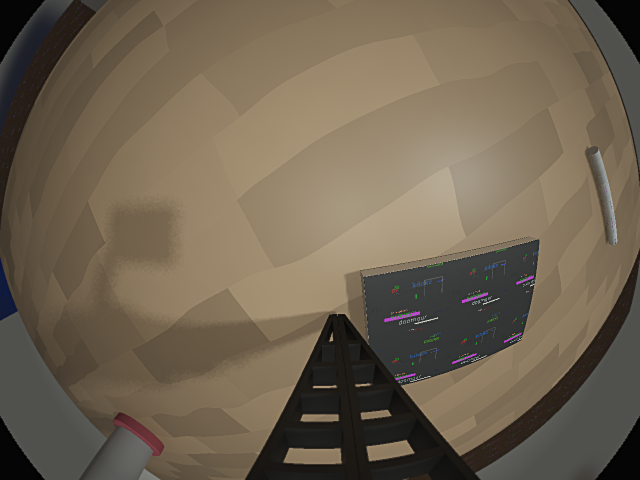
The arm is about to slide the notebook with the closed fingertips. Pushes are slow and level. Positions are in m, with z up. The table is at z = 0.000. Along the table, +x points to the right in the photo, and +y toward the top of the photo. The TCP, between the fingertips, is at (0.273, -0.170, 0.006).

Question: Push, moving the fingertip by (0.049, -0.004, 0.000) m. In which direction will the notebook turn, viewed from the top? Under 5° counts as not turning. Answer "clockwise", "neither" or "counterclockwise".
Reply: neither
